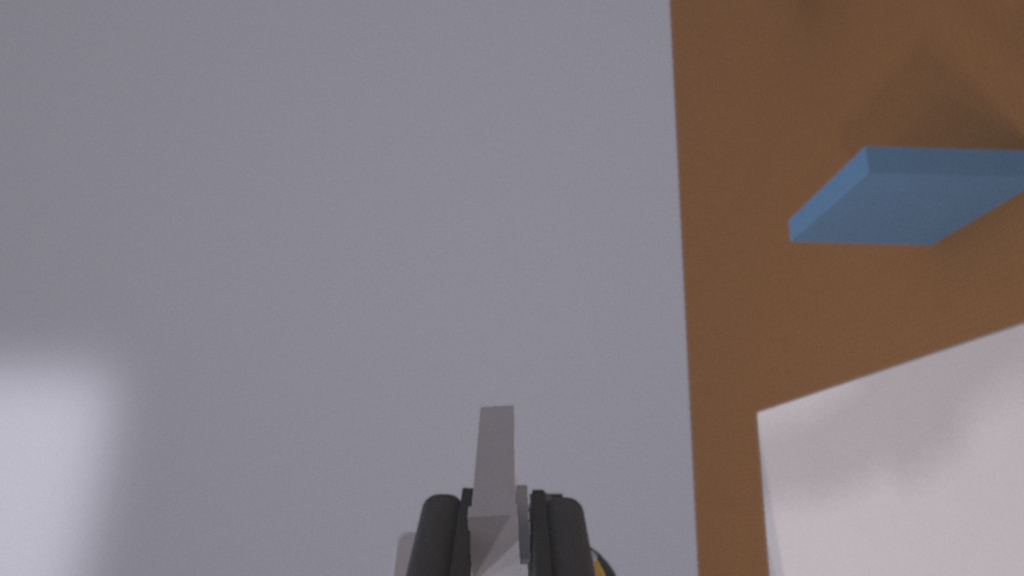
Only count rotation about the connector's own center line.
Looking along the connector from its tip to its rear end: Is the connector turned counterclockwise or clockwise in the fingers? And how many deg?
Clockwise, 5°

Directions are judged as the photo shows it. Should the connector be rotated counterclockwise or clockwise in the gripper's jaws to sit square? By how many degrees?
Clockwise, 5°

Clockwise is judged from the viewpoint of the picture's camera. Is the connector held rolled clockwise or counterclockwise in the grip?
Counterclockwise

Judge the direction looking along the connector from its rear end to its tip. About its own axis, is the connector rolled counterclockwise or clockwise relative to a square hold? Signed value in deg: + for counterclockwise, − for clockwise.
5
